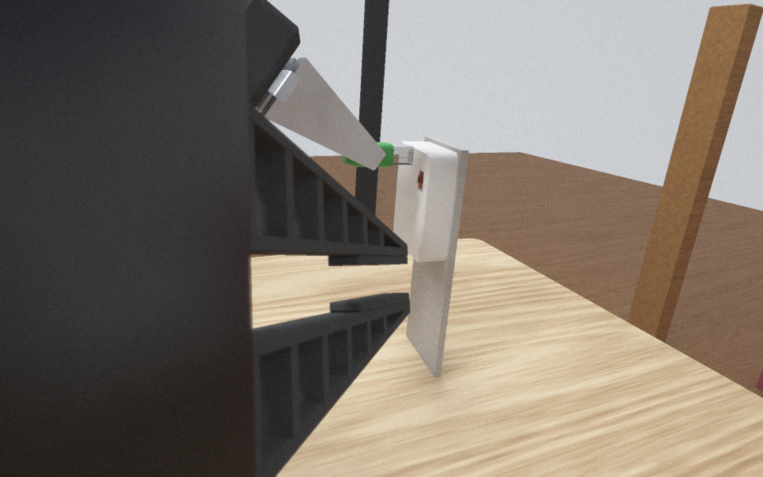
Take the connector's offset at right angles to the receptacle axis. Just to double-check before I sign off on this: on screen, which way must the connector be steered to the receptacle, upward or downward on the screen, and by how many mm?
Downward, 16 mm

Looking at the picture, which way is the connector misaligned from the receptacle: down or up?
Up

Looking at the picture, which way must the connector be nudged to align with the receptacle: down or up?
Down

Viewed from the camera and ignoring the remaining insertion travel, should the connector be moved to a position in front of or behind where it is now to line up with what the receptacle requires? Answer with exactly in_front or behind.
behind

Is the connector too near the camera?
Yes

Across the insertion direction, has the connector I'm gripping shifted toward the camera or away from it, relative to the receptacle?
It has shifted toward the camera.
